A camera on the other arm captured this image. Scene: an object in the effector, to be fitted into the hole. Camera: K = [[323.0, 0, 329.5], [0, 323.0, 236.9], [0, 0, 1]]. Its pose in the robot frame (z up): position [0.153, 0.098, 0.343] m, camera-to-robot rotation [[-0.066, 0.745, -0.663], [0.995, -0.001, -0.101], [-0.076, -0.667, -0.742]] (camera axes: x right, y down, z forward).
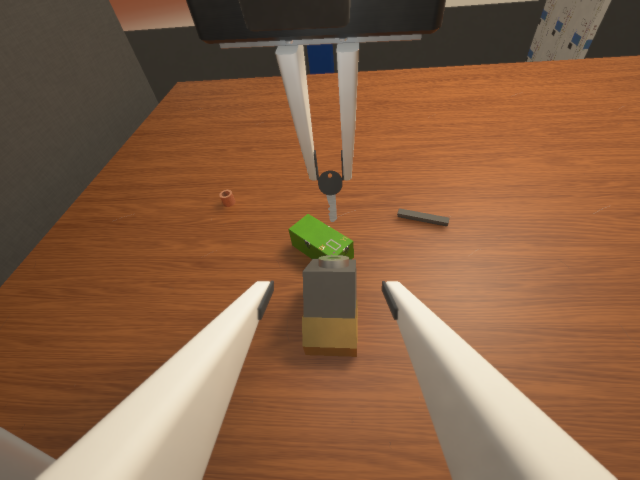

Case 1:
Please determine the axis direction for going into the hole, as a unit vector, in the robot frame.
[0.66, 0.00, -0.75]
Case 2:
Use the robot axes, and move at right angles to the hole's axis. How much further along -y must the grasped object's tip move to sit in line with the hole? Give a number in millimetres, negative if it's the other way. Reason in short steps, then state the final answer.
Move right ≈ 0.7 mm, along [-0.07, 1.00, -0.06]
Move to the far side ≈ 6.2 mm, along [-0.75, -0.09, -0.66]
y: 0.7 × 1.0 + 6.2 × -0.09 = 0.1 mm
=> -0.1
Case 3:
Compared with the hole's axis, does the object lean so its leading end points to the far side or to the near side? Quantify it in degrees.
2° to the far side
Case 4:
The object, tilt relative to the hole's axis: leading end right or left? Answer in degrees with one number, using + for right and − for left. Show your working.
Leading end at (332, 221)
30 mm back along its center line: (330, 190)
If it were straight, that would be at (332, 190)
The difference has a component of 1.5 px left
At about 1.06 px/mm, that's 1.5 / 1.06 = 1.4 mm
Its tail end leans asin(1.4 / 30) = 3° that way, so its leading end points right
=> 3
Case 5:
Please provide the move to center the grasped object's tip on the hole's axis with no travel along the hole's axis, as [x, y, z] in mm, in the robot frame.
[-4.7, 0.1, -4.1]
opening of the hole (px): (333, 257)
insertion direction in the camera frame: [0.01, 0.99, 0.12]
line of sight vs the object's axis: 84°
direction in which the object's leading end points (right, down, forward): [0.06, 0.99, 0.15]
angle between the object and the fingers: 43°
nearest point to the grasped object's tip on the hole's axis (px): (333, 221)
